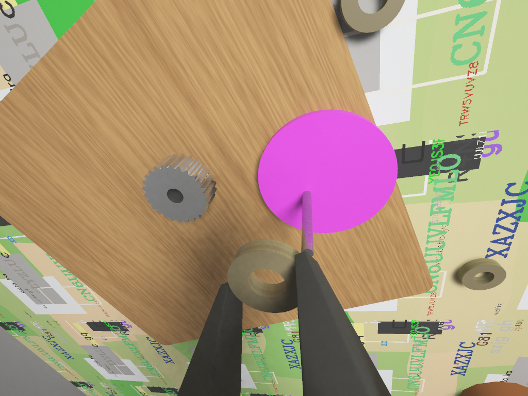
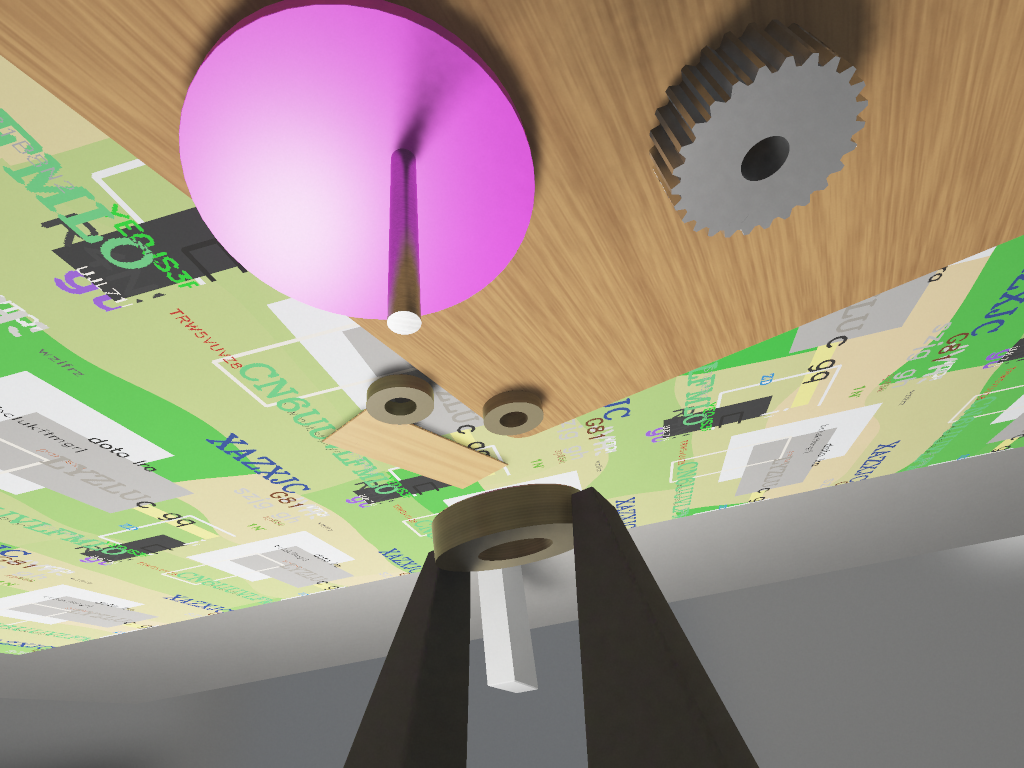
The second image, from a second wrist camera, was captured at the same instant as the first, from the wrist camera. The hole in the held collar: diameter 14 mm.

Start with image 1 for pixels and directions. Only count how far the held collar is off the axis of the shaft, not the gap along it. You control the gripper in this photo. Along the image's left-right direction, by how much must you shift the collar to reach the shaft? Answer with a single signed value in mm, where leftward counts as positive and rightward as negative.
-15.8 mm
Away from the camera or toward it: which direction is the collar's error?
Toward the camera.
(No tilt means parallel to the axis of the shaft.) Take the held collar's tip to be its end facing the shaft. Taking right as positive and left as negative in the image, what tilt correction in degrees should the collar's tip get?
-3°
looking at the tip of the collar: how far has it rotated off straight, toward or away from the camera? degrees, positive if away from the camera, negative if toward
+5°
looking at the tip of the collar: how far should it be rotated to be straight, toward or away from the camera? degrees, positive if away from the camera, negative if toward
-5°
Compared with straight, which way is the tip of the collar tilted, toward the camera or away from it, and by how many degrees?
Away from the camera, 5°
